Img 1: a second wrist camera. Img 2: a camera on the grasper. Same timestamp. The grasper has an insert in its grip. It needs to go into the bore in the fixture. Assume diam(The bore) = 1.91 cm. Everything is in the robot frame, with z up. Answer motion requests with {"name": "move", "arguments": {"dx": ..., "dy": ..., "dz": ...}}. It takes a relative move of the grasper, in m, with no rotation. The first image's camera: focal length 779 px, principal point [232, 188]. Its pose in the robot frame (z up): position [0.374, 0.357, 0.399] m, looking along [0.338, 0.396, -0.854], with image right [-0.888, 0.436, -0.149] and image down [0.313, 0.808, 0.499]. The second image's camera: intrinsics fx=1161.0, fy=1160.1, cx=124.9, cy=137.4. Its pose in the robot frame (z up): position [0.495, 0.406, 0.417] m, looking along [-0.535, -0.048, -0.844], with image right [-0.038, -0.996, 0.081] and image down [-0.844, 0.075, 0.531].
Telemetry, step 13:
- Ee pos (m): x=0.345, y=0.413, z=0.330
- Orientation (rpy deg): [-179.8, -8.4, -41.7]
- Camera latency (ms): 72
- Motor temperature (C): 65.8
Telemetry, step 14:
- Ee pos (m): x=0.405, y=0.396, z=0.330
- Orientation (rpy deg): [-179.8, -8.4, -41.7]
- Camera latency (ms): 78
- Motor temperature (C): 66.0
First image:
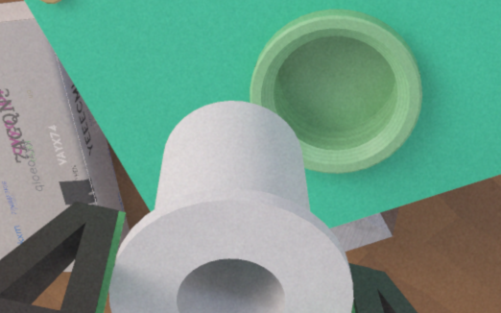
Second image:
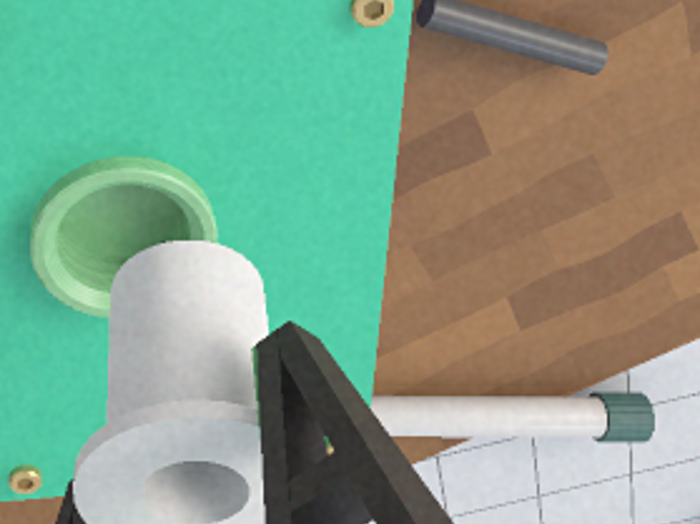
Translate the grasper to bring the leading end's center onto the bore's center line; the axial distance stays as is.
{"name": "move", "arguments": {"dx": -0.011, "dy": 0.006, "dz": 0.000}}
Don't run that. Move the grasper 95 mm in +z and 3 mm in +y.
{"name": "move", "arguments": {"dx": 0.000, "dy": 0.003, "dz": 0.095}}
